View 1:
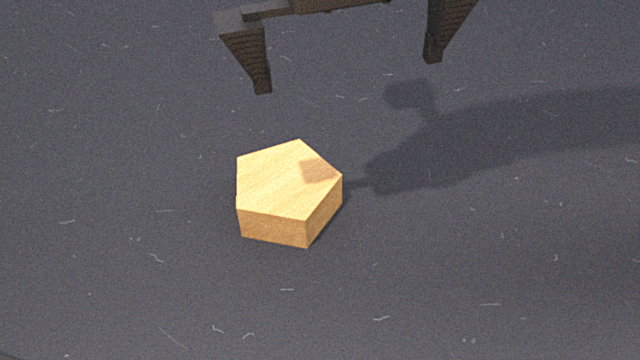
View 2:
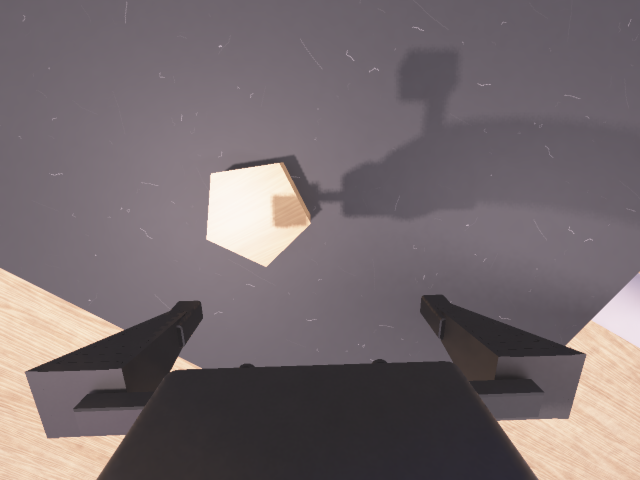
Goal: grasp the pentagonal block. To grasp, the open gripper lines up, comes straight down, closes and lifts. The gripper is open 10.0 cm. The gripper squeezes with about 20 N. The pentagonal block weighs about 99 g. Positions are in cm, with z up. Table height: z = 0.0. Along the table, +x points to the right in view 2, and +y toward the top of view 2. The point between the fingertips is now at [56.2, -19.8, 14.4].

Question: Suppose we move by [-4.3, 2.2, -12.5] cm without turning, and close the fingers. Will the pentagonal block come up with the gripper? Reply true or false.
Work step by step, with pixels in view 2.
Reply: Open fingertips: [200, 212] and [319, 211]
Their height above the table: 1.8 cm
Way in: clear.
The fingers overlap it by 1.6 cm from their tips.
Width at the pads: 7.9 cm
Once gripped, the pads press on it about 20° from head-on.
Weight: about 99 g
Center of mass: [258, 210], 0.3 cm horizontally from the middle of where it's gripped
The pads can hold that.
Answer: true
